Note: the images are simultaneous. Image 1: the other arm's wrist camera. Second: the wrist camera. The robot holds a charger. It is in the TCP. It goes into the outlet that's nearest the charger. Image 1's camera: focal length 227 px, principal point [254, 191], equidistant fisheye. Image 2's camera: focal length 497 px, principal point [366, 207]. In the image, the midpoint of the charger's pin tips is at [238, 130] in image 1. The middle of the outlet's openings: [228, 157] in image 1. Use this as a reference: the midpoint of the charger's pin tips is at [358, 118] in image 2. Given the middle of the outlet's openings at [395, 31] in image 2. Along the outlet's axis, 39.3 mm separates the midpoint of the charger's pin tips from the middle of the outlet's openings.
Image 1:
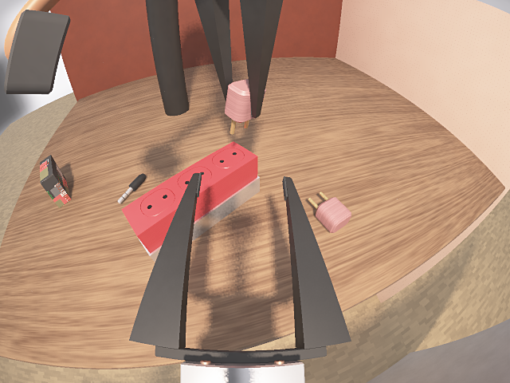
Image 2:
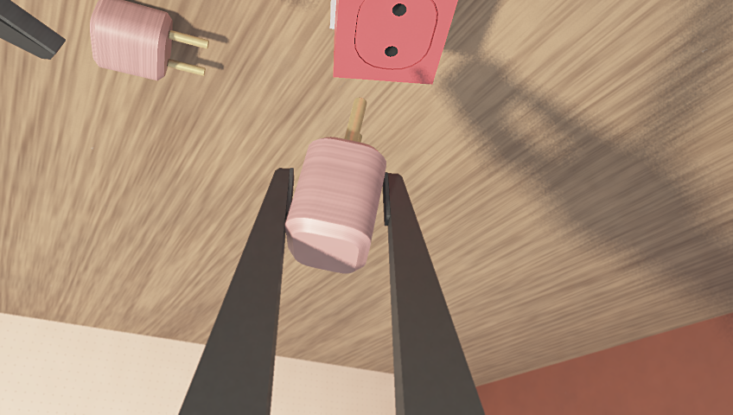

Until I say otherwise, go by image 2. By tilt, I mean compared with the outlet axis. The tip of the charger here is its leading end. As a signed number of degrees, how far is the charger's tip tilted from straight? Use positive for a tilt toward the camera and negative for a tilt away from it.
+3°
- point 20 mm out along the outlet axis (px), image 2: [397, 67]
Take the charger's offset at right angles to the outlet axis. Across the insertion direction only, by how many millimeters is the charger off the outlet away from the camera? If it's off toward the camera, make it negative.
+4.5 mm
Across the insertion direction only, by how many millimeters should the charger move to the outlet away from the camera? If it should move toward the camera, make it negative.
-4.5 mm
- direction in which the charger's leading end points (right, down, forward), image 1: [-0.20, 0.61, 0.77]
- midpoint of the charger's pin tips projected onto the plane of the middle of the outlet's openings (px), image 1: [240, 160]
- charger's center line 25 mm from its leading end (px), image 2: [343, 178]
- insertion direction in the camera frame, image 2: [-0.02, -0.84, 0.54]
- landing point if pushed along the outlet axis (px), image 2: [357, 43]
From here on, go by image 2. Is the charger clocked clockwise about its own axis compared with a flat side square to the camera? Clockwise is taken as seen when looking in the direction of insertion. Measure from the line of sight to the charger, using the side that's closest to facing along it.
no
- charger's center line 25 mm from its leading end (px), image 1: [242, 109]
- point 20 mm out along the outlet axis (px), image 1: [226, 143]
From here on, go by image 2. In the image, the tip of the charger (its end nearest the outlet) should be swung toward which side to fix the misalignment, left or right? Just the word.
left
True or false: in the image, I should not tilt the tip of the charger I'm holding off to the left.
False
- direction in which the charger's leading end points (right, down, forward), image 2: [0.19, -0.86, 0.47]
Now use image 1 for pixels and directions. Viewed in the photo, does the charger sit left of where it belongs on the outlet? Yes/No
No
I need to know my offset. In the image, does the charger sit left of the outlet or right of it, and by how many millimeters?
Right of it, 13.7 mm
